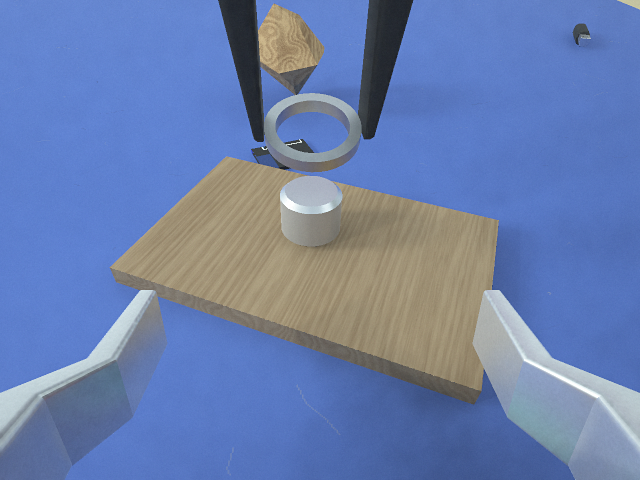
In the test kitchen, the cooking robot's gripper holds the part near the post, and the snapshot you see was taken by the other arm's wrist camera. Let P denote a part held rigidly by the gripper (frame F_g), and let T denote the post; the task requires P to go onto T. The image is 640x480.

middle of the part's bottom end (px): [312, 136]
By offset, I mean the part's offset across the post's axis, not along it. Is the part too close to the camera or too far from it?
Too close
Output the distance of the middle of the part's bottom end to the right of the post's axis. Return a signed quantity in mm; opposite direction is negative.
0.2
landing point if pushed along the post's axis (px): [311, 192]
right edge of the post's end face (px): [337, 190]
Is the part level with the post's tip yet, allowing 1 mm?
no
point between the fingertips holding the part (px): [312, 130]
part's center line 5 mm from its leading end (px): [312, 125]
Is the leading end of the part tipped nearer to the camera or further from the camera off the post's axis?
further
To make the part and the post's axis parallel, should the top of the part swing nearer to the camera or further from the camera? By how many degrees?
15.6 deg further
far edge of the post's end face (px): [311, 175]
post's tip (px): [311, 190]
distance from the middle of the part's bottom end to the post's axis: 1.6 mm
